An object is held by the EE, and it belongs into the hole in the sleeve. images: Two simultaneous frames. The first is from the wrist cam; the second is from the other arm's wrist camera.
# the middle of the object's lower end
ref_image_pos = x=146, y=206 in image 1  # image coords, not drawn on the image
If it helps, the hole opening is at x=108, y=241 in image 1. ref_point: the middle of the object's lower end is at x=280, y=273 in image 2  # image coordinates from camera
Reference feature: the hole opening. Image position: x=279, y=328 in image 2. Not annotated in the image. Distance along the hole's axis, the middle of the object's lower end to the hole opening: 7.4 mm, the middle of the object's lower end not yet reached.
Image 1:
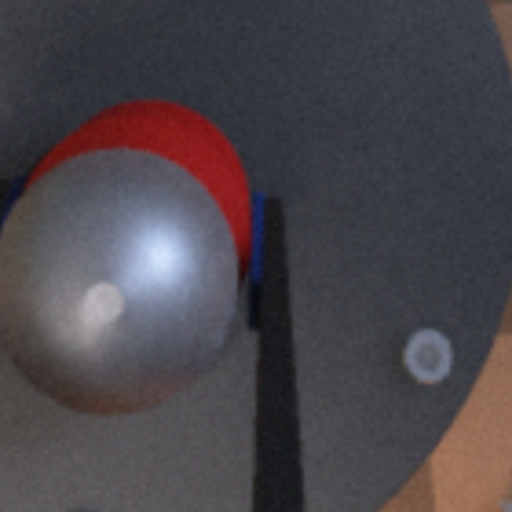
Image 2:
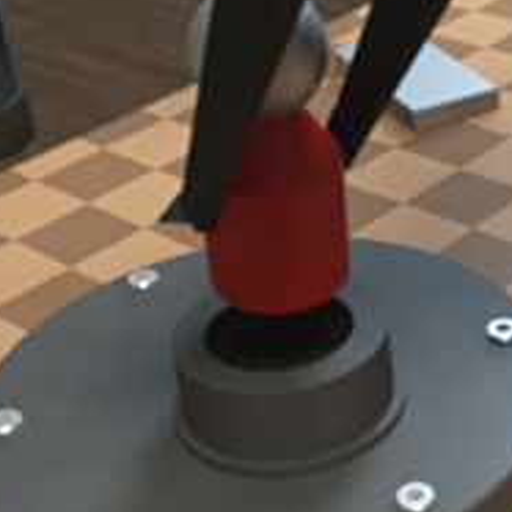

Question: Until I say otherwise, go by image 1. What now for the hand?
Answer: Tilt the object's rear end 4.8 degrees toward the top of the picture, pivoting on its leading end. Shift the object 5.0 mm to the left and 4.4 mm toward the bottom of the picture. Then guide it straight in.
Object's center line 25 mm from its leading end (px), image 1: x=130, y=242
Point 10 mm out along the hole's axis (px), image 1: x=101, y=248
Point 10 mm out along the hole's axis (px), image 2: x=272, y=281
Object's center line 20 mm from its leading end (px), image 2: x=271, y=178
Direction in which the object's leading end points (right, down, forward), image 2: [0.00, 0.80, 0.60]
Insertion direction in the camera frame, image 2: [0.05, 0.83, 0.55]
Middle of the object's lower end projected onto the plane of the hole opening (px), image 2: x=285, y=307
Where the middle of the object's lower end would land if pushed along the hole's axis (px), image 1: x=149, y=203

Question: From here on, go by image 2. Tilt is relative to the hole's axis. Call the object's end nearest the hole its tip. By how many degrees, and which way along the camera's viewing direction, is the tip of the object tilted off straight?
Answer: 4.2° away from the camera

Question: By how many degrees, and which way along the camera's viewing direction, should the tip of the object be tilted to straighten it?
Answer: 4.2° toward the camera

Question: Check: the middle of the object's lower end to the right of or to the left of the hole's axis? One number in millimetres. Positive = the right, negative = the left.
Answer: 1.6

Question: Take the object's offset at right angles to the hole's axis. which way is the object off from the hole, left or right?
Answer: right
